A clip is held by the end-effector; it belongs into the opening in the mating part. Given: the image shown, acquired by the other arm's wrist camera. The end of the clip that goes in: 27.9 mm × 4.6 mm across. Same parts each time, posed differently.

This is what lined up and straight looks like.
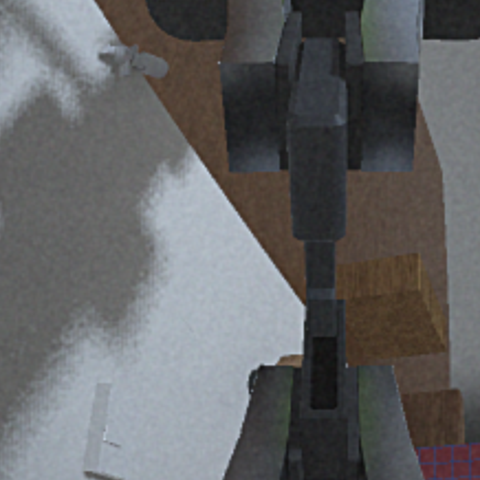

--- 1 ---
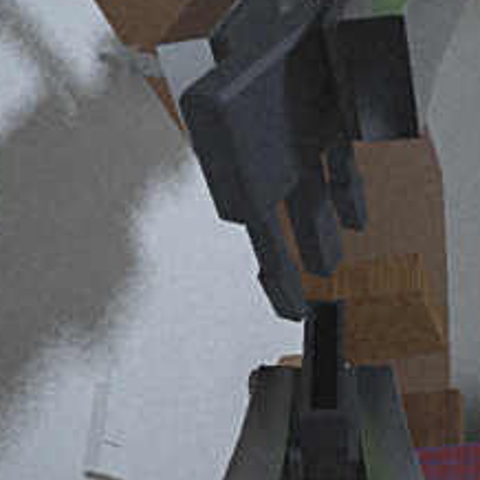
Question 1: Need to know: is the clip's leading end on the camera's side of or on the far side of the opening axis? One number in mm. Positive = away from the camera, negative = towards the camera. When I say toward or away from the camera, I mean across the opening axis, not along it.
-3.6
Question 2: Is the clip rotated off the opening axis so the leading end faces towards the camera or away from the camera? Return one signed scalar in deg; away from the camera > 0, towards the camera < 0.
+3.2
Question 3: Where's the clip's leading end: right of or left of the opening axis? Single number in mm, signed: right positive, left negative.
+0.5

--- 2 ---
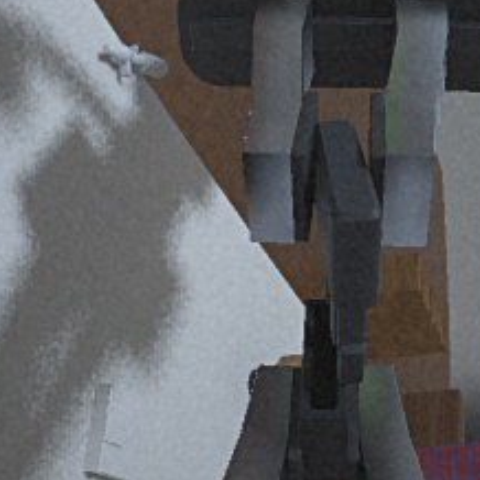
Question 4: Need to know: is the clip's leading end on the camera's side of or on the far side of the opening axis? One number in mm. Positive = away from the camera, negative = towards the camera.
+4.1
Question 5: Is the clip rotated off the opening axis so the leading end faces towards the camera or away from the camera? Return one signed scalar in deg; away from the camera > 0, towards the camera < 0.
-0.4
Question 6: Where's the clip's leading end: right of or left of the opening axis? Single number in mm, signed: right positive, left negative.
+3.8

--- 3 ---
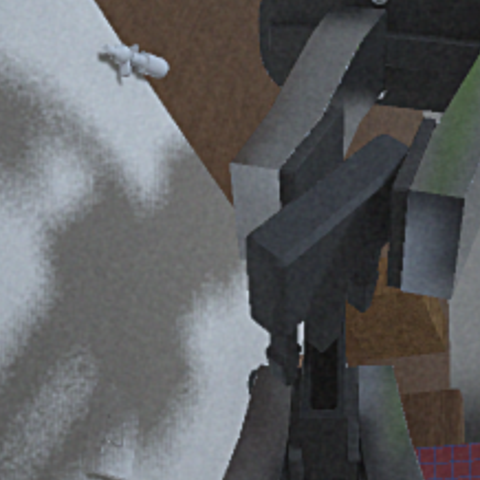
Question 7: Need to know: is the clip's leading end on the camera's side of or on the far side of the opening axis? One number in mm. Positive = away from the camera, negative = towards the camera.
+0.1
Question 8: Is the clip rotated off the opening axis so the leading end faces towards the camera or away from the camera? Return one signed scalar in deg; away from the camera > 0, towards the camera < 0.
+12.6
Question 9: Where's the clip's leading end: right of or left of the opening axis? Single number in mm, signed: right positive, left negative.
-0.3

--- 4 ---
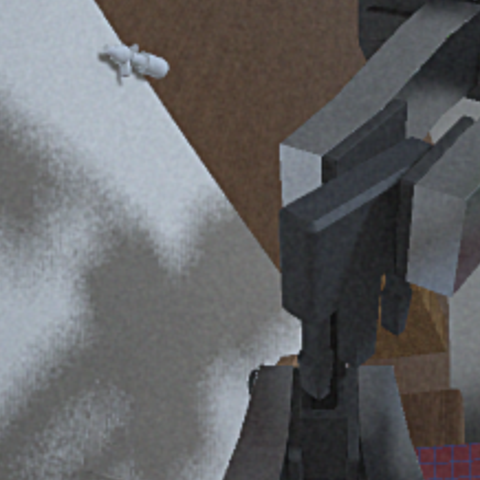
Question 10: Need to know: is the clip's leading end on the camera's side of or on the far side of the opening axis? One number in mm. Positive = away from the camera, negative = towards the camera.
-3.4
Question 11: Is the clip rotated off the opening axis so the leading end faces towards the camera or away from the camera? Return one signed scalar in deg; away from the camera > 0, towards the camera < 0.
+0.3
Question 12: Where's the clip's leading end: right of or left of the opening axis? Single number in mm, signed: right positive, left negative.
+6.2

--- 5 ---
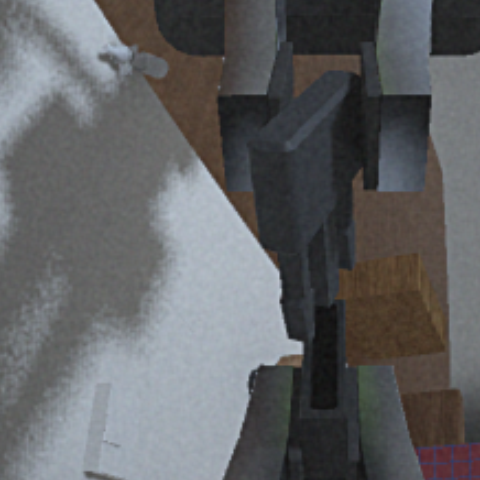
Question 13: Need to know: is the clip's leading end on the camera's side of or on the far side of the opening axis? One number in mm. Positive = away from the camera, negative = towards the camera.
+5.4
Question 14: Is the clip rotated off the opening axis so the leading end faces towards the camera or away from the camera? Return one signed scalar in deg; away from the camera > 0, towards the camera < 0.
-2.1
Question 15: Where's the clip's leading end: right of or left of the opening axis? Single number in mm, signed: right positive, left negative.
+0.1

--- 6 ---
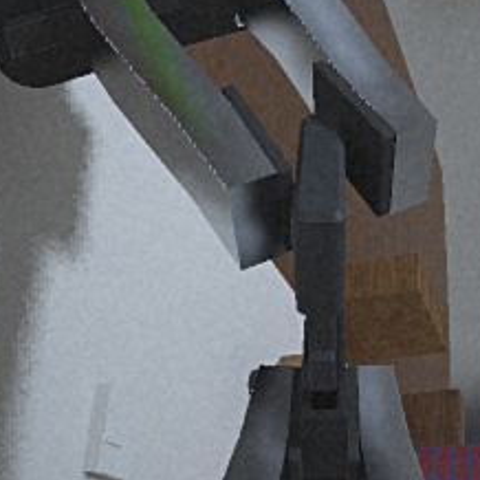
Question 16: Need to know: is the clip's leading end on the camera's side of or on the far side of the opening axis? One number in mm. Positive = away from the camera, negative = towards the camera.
+0.2
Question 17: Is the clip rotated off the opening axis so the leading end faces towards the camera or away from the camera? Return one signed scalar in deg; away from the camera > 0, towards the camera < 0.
+0.3

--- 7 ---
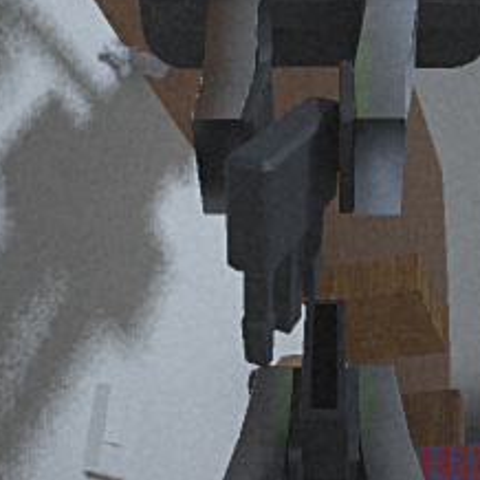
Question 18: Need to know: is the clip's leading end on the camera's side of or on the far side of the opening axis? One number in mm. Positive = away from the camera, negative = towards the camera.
+1.6
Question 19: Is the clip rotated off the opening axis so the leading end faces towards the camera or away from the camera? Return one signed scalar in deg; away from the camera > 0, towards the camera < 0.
-5.0
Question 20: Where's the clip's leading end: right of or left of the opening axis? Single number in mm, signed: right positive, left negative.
-7.5
